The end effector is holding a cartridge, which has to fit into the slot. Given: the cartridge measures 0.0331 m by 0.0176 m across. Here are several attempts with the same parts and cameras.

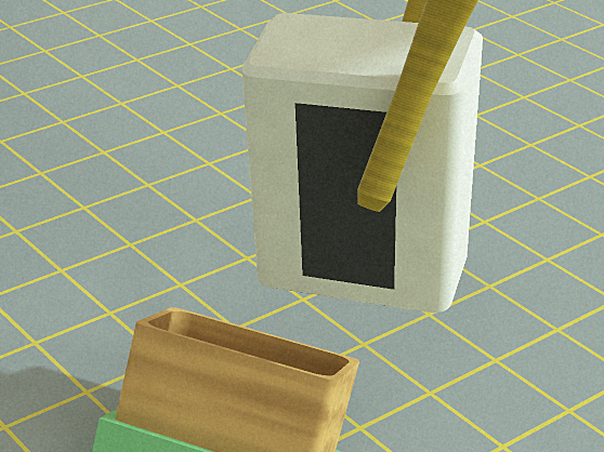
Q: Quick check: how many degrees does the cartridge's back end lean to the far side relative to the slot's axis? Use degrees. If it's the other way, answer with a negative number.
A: -32.9
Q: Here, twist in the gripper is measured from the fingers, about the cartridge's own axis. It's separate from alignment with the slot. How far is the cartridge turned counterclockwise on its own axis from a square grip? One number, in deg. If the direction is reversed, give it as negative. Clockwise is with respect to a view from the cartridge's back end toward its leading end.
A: -16.3
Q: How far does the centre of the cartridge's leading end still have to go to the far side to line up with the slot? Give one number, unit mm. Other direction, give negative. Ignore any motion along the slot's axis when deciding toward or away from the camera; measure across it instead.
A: 2.9
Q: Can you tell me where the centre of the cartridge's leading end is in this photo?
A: x=361, y=271
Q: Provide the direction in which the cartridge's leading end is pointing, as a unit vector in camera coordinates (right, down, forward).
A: [0.15, 0.69, 0.71]

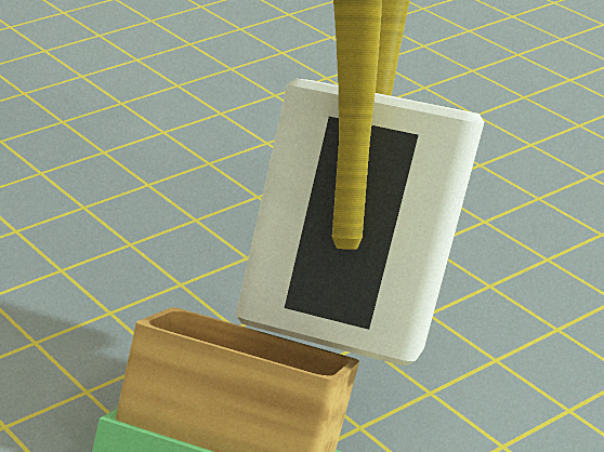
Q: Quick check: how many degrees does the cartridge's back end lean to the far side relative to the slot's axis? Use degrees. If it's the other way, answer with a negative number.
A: 0.2
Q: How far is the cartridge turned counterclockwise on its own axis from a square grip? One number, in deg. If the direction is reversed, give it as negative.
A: -2.2
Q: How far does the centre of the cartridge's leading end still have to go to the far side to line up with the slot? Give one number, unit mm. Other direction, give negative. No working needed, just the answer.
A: -7.3
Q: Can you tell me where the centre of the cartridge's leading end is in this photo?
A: x=328, y=337
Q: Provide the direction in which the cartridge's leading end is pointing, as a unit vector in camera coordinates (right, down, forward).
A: [-0.18, 0.94, 0.28]
